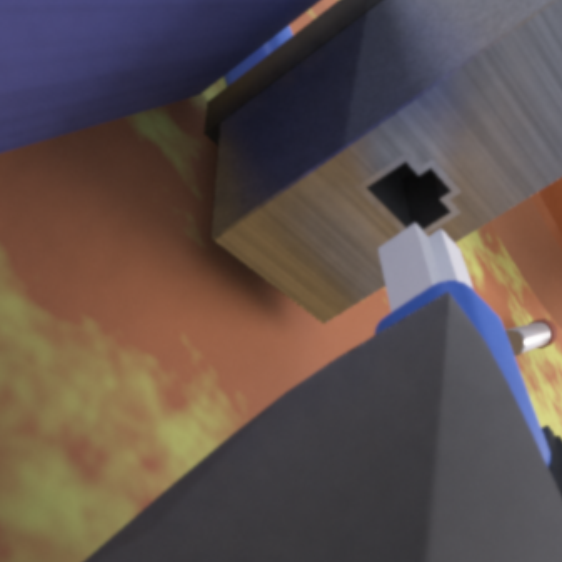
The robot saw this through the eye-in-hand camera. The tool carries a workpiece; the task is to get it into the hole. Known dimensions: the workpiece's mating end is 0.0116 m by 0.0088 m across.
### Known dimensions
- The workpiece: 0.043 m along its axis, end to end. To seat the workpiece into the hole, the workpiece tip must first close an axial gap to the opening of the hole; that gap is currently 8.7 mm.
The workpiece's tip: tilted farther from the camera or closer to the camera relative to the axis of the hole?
Farther
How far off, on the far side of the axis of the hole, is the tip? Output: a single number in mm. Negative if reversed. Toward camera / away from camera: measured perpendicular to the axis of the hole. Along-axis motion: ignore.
4.1
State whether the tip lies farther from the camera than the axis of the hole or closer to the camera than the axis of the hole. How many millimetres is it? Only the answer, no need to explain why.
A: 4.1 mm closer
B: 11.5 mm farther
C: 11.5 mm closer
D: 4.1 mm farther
D
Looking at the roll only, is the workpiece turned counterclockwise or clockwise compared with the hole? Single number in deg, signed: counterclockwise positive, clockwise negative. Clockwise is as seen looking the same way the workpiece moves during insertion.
0
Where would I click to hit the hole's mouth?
(409, 200)
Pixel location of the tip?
(419, 258)
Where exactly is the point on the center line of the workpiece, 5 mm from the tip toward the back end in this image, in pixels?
(425, 280)
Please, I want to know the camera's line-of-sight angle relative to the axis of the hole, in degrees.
38°
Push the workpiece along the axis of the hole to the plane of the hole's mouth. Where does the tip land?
(411, 221)
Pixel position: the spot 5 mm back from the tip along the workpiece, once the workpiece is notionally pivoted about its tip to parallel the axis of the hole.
(424, 281)
